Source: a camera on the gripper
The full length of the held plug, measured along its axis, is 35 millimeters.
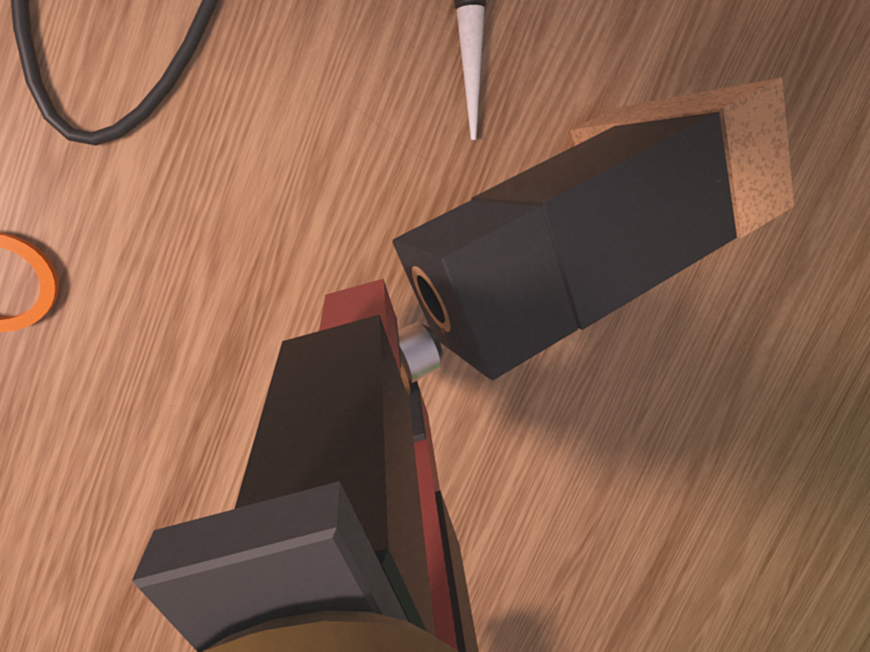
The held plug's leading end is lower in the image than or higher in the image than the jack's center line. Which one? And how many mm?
12.0 mm lower
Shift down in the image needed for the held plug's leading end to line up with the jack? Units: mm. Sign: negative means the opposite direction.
-12.0
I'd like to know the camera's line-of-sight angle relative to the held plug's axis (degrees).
73
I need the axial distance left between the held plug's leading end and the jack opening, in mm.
5.6
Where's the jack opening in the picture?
(430, 299)
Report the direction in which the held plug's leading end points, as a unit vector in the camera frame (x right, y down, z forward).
[0.87, -0.39, 0.30]
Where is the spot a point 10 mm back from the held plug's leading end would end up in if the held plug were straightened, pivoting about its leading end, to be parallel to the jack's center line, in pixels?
(405, 359)
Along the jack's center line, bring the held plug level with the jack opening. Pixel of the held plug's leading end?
(449, 334)
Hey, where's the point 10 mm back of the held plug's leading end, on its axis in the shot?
(404, 356)
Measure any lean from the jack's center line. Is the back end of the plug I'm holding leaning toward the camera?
Yes.
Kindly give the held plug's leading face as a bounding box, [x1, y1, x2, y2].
[425, 326, 443, 360]
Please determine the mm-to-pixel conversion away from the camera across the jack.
0.8
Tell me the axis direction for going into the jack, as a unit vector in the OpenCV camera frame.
[0.85, -0.48, 0.21]
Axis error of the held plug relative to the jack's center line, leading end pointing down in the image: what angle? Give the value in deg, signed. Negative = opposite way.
5
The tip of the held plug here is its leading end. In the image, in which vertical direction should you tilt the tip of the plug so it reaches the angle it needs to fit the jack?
Up
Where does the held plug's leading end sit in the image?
(434, 343)
